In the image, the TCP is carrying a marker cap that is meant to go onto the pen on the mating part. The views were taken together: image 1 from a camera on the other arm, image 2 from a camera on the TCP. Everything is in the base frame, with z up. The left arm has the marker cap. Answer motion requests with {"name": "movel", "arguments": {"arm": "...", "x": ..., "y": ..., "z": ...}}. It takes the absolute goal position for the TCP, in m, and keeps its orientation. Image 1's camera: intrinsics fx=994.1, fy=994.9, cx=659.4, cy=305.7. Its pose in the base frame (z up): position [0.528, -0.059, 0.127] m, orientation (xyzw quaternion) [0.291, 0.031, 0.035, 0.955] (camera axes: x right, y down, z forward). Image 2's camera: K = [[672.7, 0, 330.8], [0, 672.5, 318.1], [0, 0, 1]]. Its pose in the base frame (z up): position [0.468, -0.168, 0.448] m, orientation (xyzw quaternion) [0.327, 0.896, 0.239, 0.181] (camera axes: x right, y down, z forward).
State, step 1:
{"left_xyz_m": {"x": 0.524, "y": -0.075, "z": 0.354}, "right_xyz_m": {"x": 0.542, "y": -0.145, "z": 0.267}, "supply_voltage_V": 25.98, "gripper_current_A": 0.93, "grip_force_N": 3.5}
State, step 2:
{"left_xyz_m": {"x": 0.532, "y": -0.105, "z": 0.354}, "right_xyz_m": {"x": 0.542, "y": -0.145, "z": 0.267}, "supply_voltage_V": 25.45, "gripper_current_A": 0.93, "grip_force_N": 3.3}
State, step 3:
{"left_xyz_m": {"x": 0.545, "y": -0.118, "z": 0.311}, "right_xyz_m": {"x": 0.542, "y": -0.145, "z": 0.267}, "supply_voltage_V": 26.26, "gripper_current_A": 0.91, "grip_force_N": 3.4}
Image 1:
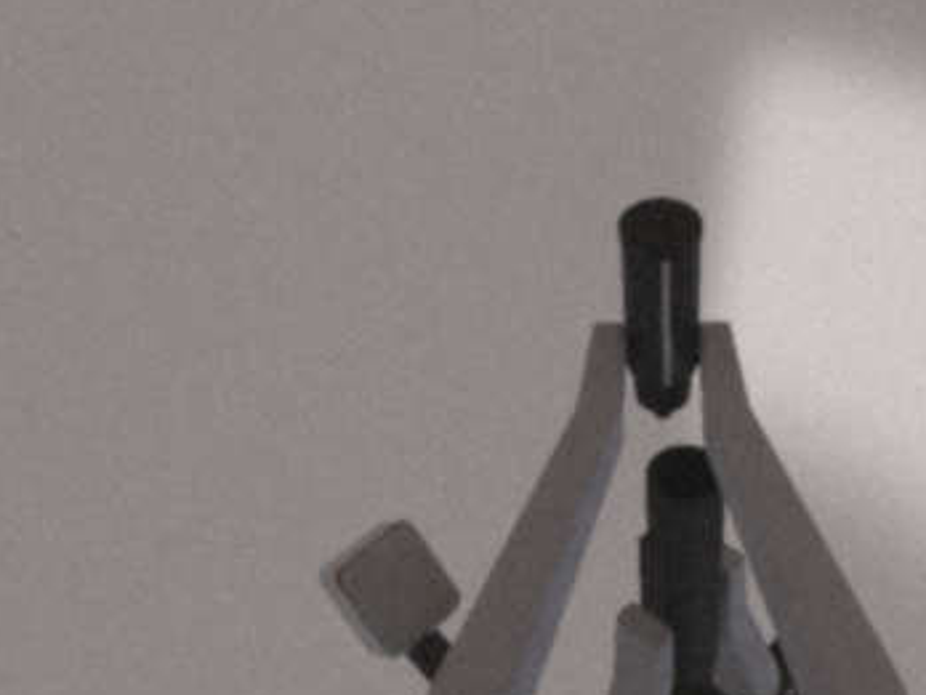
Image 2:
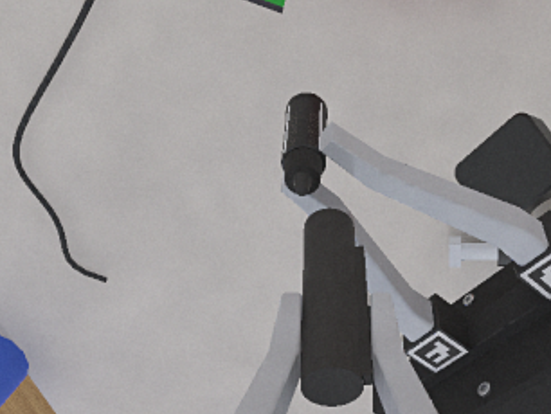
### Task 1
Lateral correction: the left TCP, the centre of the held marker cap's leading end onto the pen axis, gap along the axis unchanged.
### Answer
{"name": "movel", "arguments": {"arm": "left", "x": 0.542, "y": -0.131, "z": 0.314}}
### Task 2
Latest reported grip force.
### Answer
3.4 N
